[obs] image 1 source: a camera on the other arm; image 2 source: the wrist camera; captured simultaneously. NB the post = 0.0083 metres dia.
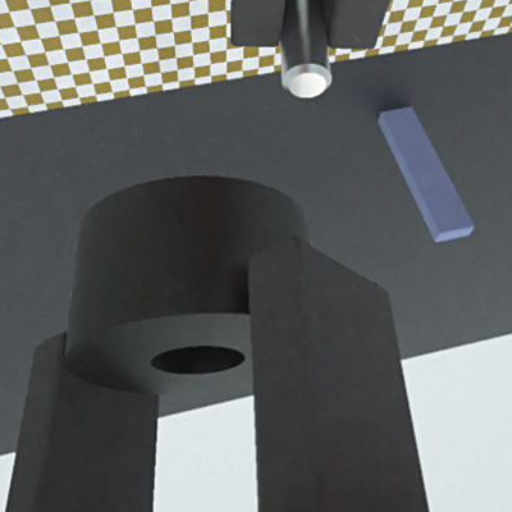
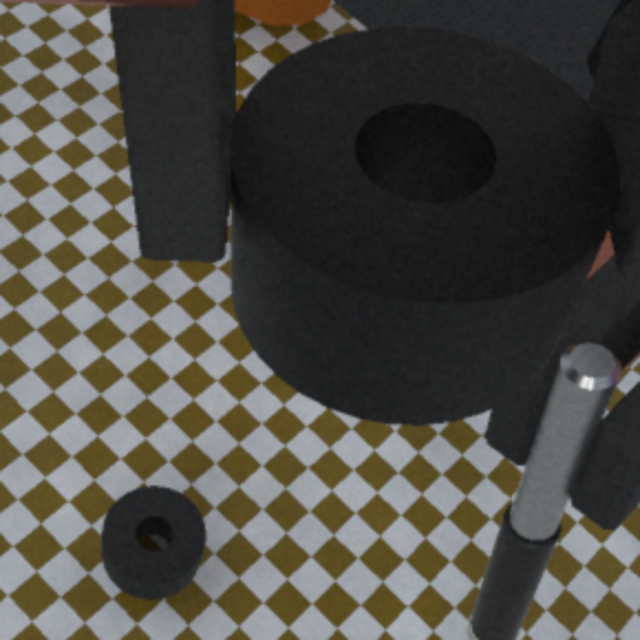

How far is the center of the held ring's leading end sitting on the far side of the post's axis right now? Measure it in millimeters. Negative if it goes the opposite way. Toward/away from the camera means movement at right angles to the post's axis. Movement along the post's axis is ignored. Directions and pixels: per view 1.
+20.3
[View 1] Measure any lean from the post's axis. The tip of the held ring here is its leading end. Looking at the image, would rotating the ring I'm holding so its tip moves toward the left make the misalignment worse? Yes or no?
Yes
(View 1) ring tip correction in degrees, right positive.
4
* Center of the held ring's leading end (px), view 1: [194, 236]
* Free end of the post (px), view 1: [307, 85]
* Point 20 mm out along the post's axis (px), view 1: [316, 187]
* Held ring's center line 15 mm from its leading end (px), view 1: [197, 318]
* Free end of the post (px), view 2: [592, 360]
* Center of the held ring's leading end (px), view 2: [397, 286]
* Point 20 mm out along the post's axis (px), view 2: [630, 258]
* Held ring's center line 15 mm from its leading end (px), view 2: [415, 198]
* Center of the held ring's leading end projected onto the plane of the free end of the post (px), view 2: [387, 374]
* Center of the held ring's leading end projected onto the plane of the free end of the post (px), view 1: [198, 155]
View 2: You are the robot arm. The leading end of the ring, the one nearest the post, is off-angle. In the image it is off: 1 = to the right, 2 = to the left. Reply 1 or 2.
2
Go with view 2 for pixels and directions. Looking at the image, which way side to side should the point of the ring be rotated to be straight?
Right
